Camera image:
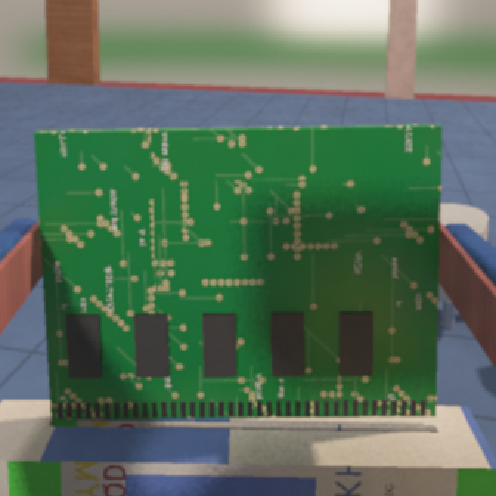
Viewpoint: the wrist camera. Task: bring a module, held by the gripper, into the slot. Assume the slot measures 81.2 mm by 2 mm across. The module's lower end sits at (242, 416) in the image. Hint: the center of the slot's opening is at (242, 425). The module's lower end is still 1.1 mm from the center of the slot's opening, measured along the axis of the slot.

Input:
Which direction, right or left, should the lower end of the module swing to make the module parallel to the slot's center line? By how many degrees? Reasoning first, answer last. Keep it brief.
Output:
Lower end at (242, 416)
50 mm back along its center line: (238, 186)
If it were straight, that would be at (244, 187)
The difference has a component of 6.1 px left
At about 4.98 px/mm, that's 6.1 / 4.98 = 1.2 mm
Its upper end leans asin(1.2 / 50) = 1° that way, so its lower end points right
Answer: 1 deg left

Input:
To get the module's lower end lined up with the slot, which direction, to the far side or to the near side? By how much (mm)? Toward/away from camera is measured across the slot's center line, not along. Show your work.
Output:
Lower end at (242, 416), slot at (242, 425)
Gap along the axis ≈ 1.1 mm
Pushed straight in, it lands at (242, 421)
Its miss has a component of 4.6 px to the far side
Scale that way ≈ 3.37 px/mm
Offset = 4.6 / 3.37 = 1.4 mm
Answer: 1.4 mm to the near side

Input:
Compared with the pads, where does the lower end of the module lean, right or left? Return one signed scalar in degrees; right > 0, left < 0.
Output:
1
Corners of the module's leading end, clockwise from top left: (61, 415), (425, 412), (427, 417), (59, 420)
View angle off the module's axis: 53 deg
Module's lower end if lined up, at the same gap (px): (242, 420)
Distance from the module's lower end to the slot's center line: 1.4 mm
